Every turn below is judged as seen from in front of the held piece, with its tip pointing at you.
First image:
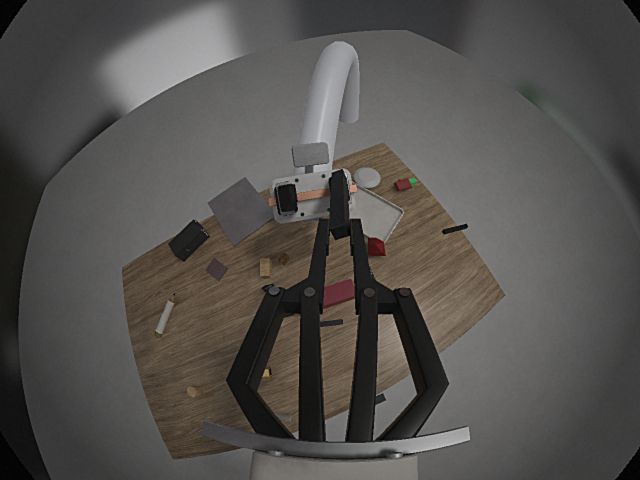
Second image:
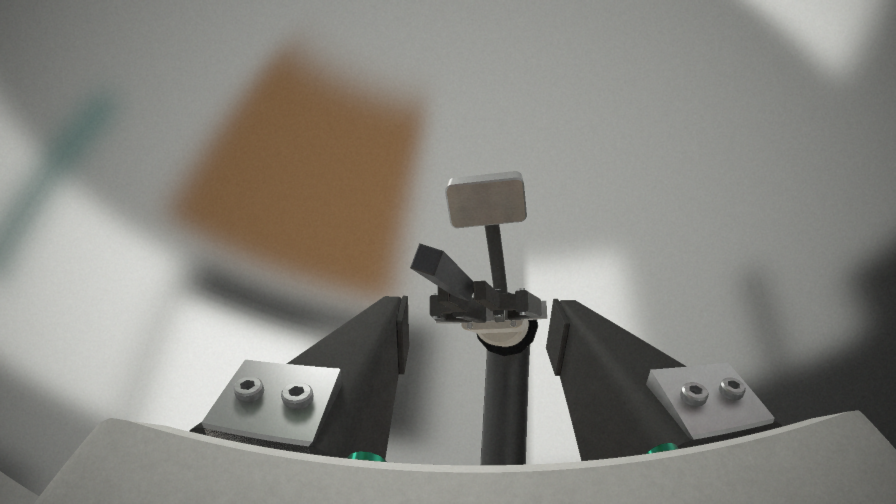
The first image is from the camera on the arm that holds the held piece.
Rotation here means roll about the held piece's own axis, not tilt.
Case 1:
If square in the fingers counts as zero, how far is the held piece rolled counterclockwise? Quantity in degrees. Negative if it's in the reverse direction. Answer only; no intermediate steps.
-22
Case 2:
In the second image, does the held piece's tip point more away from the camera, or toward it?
Toward
